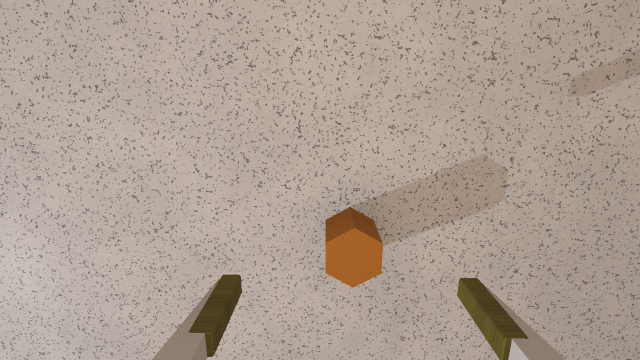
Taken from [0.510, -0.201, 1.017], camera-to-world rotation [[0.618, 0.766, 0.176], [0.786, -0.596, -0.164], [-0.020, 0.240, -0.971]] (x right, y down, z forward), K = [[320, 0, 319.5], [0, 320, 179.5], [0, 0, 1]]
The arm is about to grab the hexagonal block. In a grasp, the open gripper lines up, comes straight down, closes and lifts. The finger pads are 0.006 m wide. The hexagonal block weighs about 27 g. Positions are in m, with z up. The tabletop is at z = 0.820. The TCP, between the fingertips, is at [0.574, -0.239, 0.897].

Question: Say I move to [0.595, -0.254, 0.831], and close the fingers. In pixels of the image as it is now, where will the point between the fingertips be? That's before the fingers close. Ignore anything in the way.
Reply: [342, 262]

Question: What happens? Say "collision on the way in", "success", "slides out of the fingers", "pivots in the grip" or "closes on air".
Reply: slides out of the fingers

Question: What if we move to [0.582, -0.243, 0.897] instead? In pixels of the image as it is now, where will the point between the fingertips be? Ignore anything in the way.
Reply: [352, 303]

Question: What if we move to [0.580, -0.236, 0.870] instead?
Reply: [357, 259]

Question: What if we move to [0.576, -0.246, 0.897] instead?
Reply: [339, 296]

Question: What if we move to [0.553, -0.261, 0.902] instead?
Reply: [274, 284]

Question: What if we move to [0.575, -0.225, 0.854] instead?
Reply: [364, 226]

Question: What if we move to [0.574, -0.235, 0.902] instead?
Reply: [358, 286]

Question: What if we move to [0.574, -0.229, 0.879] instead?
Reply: [363, 251]
